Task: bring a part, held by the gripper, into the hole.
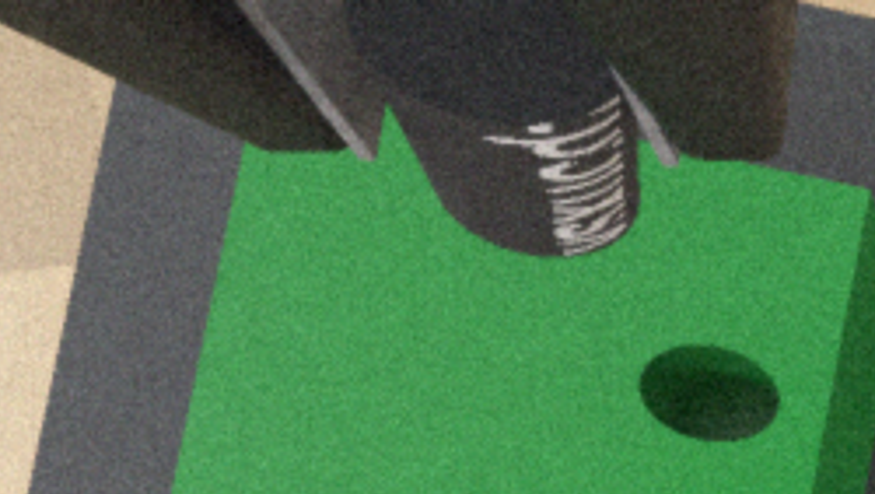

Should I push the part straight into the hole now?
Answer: No. Tilt the part's top 15° to the left and 9° toward the top of the picture, pivoting on its lower end. Twist it 8° clockwise, as seen from its top. Then slide it straight in.
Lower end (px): x=538, y=189
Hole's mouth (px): x=709, y=393
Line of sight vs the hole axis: 20°
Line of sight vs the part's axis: 11°
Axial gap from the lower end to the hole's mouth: 57.0 mm
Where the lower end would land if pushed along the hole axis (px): x=709, y=393
